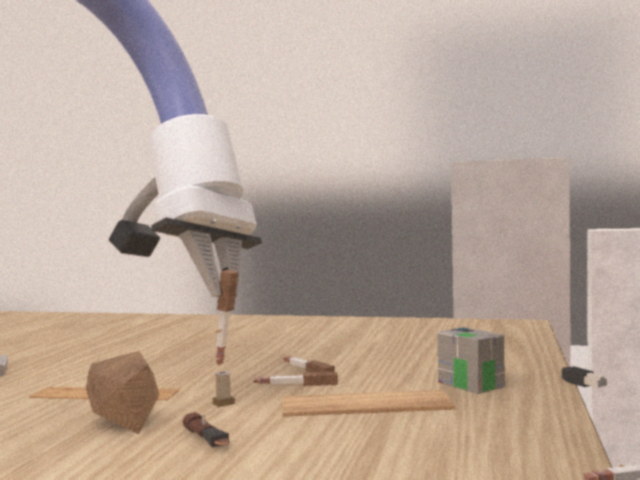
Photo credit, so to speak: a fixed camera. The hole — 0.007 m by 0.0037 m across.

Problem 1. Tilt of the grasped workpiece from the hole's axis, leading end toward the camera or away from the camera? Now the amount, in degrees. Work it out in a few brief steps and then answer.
If it were straight, the grasped workpiece would be seen about 77° from end-on
It's seen about 71° from end-on
Its tail end leans 77 - 71 = 6° toward the camera, so its leading end points away from the camera
Answer: away, 6 degrees

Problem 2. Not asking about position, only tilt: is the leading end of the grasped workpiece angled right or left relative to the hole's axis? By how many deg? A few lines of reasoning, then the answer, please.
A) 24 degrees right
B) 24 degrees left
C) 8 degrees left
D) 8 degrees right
Leading end at (219, 364)
50 mm back along its center line: (225, 306)
If it were straight, that would be at (217, 305)
The difference has a component of 8.5 px right
At about 1.2 px/mm, that's 8.5 / 1.2 = 7.1 mm
Its tail end leans asin(7.1 / 50) = 8° that way, so its leading end points left
Answer: C
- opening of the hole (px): (222, 372)
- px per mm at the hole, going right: 1.2

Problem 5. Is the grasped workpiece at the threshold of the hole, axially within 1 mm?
no
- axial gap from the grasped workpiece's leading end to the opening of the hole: 11.2 mm
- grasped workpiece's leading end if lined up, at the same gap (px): (222, 360)
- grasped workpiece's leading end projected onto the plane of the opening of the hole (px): (219, 377)
